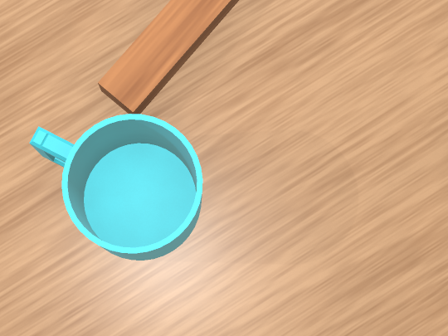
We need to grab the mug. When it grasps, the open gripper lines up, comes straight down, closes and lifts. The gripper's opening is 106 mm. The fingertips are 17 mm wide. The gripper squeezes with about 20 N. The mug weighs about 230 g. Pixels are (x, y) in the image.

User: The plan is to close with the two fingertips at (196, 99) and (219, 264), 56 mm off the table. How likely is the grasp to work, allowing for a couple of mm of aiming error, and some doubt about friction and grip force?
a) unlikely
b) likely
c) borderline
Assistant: a
